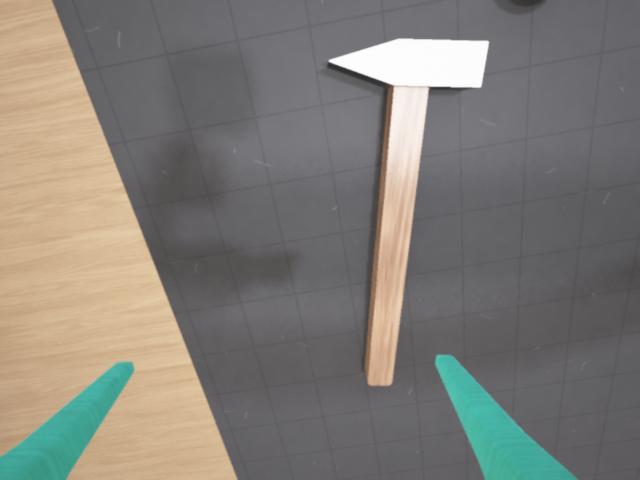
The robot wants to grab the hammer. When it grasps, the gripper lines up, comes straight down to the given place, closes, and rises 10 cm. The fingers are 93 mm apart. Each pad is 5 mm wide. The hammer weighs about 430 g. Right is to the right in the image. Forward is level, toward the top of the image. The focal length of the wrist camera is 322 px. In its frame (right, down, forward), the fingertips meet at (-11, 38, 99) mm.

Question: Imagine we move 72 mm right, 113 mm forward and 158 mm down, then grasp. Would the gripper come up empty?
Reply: Yes
